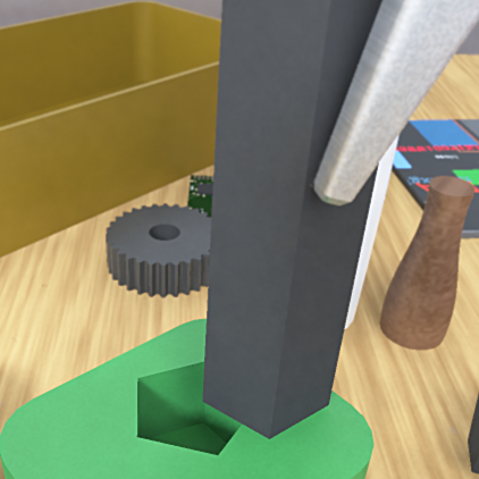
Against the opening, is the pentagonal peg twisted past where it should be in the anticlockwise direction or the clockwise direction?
clockwise
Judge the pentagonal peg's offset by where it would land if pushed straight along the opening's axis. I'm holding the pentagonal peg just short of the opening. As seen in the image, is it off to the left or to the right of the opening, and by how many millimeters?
To the right, 15 mm
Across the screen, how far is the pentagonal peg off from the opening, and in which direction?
15 mm to the right
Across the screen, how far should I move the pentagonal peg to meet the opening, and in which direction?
15 mm to the left
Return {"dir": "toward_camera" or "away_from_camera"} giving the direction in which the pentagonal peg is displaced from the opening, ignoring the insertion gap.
{"dir": "away_from_camera"}
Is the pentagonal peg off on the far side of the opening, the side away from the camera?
Yes
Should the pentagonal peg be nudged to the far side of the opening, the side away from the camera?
No
